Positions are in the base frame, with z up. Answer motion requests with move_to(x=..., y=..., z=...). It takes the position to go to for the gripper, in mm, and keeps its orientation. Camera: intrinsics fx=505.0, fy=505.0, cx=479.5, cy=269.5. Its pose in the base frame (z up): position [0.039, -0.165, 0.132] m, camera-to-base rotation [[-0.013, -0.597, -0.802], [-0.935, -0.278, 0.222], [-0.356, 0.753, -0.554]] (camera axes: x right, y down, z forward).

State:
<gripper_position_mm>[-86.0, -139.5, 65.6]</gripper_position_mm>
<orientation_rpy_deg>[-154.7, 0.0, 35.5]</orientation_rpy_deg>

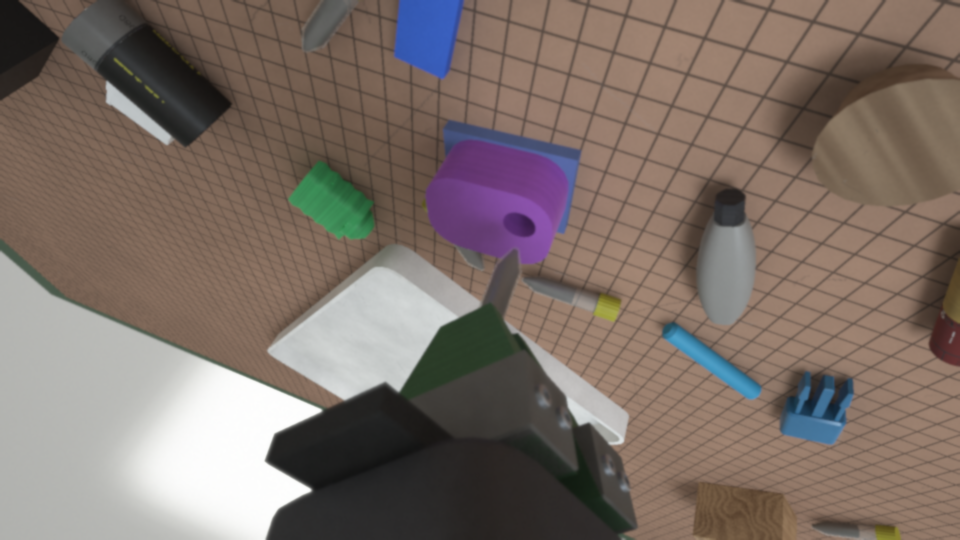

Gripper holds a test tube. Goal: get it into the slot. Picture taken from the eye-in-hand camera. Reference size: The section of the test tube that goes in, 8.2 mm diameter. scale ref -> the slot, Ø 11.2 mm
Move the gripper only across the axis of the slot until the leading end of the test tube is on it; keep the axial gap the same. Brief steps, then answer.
Now at [-86.0, -139.5, 65.6]
Move by [-1.0, 2.4, 0.0]
x: -86.0 - 1.0 = -87.0
y: -139.5 + 2.4 = -137.1
z: 65.6 + 0.0 = 65.6
=> move_to(x=-87.0, y=-137.1, z=65.6)
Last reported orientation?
[-154.7, 0.0, 35.5]
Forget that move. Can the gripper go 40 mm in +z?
move_to(x=-86.0, y=-139.5, z=105.6)
